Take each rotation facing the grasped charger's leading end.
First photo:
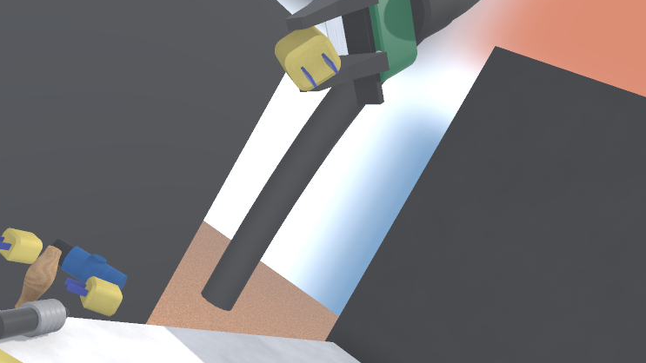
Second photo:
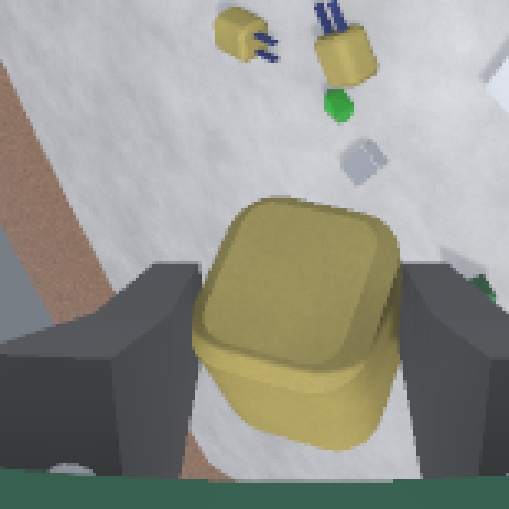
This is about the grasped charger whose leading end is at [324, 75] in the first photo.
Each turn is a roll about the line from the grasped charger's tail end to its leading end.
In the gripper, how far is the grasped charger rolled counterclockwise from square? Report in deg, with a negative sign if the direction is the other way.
19.4
